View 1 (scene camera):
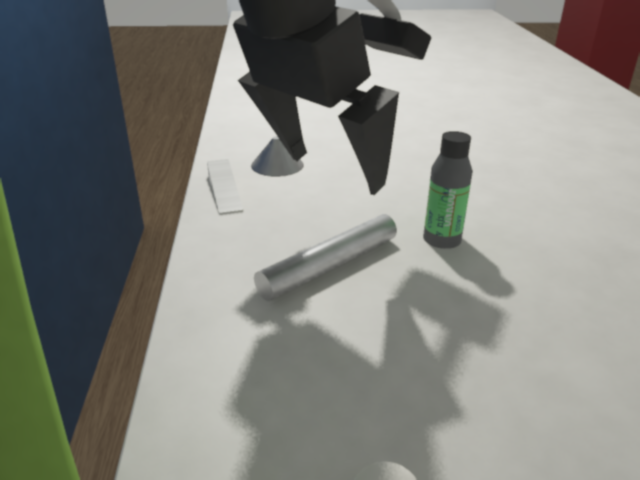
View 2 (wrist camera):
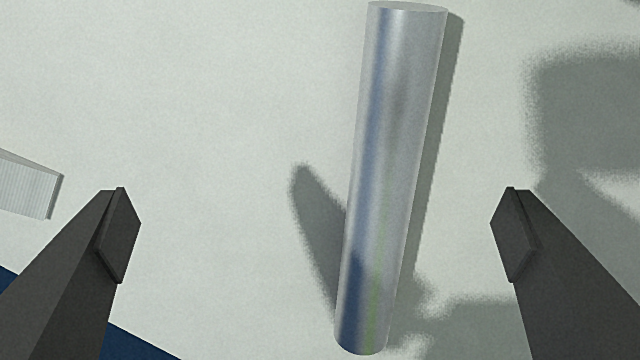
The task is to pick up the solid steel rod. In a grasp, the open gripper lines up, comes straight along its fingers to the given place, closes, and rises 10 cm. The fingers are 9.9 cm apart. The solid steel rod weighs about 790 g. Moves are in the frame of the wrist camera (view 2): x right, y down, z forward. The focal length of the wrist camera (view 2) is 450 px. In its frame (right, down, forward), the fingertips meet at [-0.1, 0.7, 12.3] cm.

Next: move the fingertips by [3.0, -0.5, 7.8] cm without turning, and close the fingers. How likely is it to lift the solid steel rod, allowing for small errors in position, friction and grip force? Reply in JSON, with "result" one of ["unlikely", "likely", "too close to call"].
{"result": "likely"}

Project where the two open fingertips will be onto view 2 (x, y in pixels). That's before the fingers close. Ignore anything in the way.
[274, 184] and [496, 184]

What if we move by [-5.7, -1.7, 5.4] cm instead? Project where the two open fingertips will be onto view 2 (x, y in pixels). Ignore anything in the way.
[45, 154] and [298, 154]

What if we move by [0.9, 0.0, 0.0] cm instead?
[168, 205] and [531, 204]

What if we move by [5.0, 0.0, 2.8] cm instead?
[317, 200] and [612, 200]
